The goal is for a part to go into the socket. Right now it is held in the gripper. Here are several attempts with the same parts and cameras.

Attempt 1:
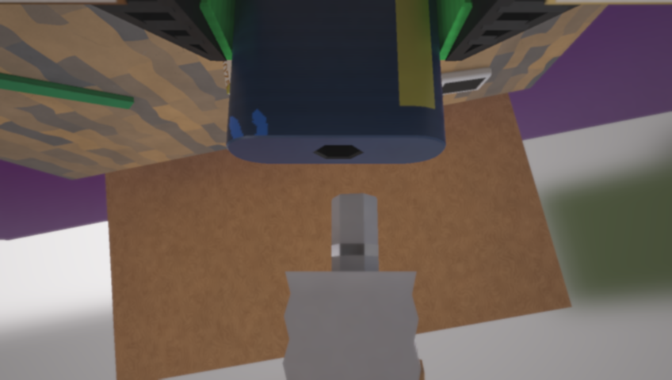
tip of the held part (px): (354,197)
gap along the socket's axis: 9.7 mm

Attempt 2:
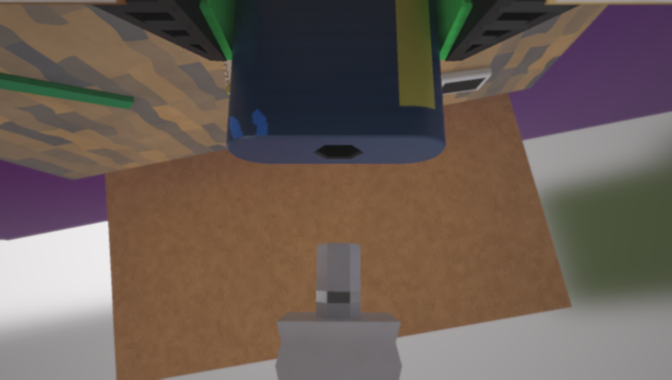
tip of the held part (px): (338,244)
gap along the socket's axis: 17.0 mm

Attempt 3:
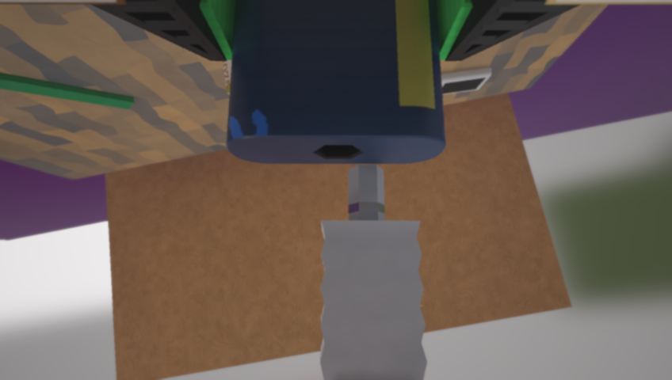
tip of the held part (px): (365,168)
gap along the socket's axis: 0.1 mm

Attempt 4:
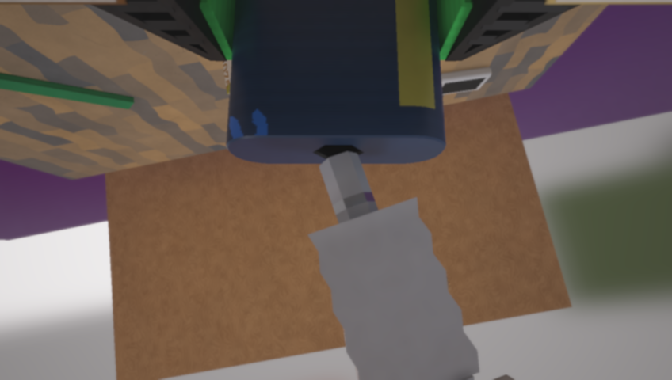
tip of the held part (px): (338,159)
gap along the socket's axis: 1.3 mm

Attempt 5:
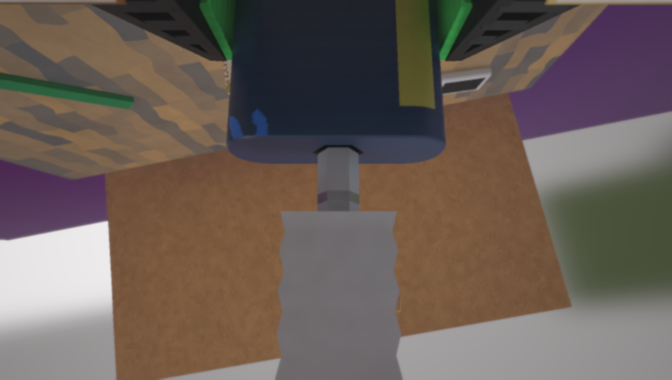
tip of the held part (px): (338,153)
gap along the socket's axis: 0.1 mm

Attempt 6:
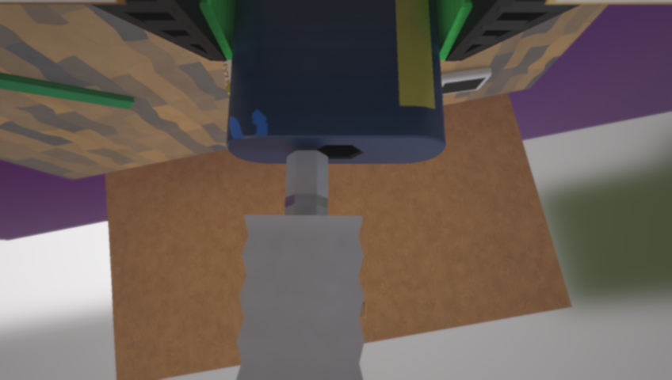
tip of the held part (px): (307,155)
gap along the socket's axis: 1.0 mm

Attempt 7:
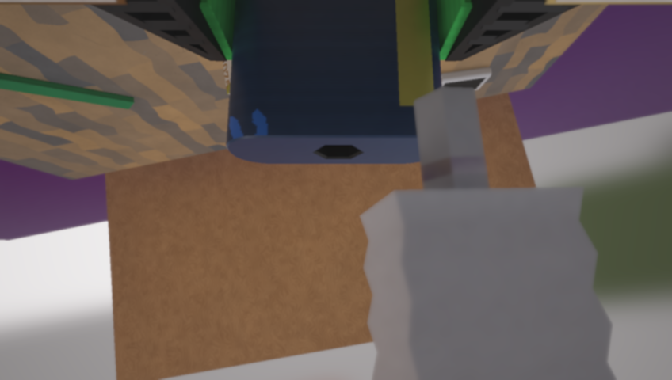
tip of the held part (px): (444,100)
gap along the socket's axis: 2.5 mm

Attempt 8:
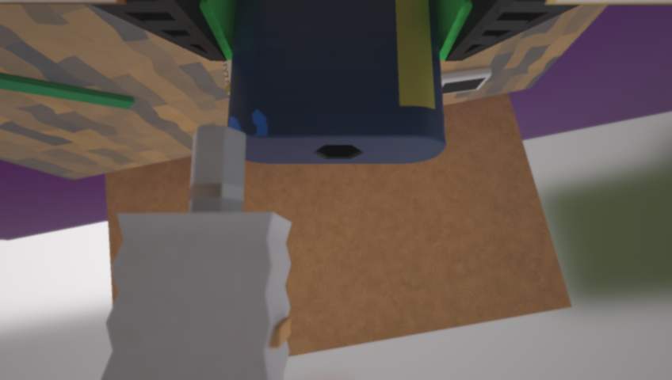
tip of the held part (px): (219,133)
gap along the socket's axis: 2.7 mm
